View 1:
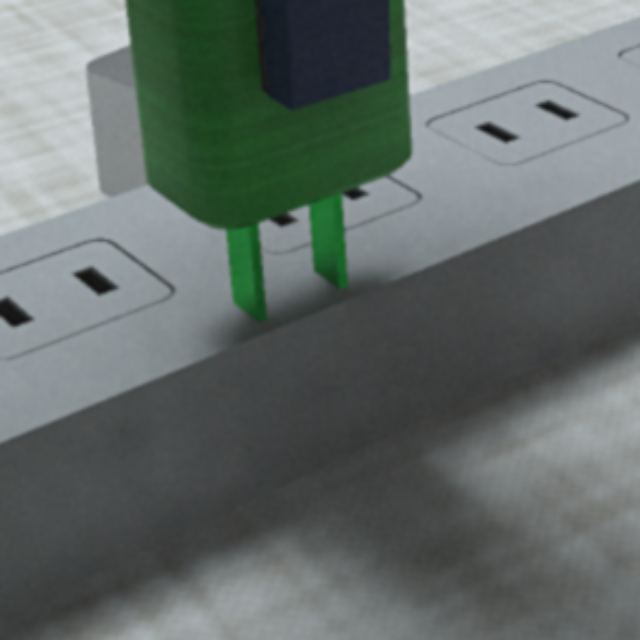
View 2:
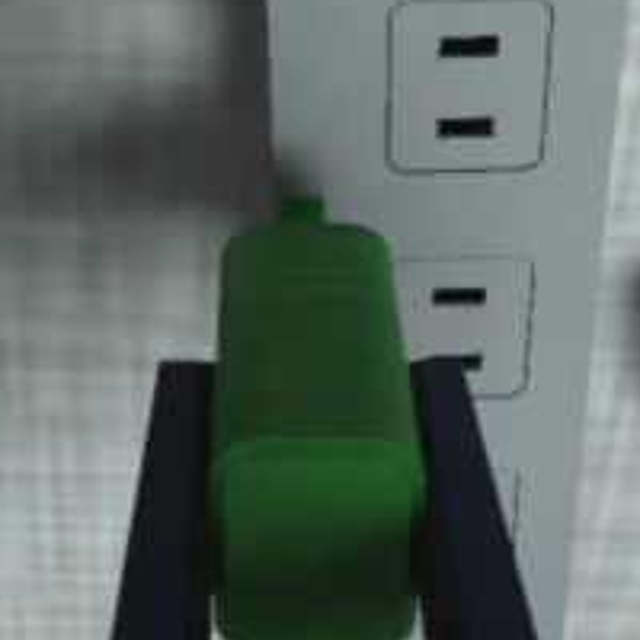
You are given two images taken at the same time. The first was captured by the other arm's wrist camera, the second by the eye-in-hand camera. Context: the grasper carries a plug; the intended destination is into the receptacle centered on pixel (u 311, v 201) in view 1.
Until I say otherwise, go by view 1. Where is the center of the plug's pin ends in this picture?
(291, 296)

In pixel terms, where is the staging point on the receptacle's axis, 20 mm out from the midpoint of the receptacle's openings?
(303, 77)

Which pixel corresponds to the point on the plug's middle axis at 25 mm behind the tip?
(277, 127)

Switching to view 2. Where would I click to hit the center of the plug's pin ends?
(301, 237)

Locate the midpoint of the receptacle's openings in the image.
(457, 330)

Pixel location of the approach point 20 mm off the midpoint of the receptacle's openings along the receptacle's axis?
(477, 425)

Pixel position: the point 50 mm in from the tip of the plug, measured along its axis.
(313, 501)

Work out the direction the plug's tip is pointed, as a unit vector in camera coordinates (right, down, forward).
[0.00, -0.44, 0.90]

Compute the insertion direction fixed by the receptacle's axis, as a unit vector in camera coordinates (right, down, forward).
[0.00, -0.45, 0.89]

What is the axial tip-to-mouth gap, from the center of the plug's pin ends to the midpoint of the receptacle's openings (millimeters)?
1.4 mm

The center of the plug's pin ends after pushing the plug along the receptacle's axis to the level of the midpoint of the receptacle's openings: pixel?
(301, 231)

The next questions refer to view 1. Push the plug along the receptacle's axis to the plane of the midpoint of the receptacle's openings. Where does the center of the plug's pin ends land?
(291, 305)

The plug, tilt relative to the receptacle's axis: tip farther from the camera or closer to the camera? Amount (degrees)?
0°

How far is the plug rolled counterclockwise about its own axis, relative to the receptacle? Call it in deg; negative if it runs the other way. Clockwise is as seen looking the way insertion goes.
-2

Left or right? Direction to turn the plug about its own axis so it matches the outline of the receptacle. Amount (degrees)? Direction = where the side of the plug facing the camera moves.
Right, 2°

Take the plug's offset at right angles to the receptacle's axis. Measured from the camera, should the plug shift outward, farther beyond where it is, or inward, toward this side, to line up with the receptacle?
Outward

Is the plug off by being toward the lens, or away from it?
Toward the lens, 29.9 mm.
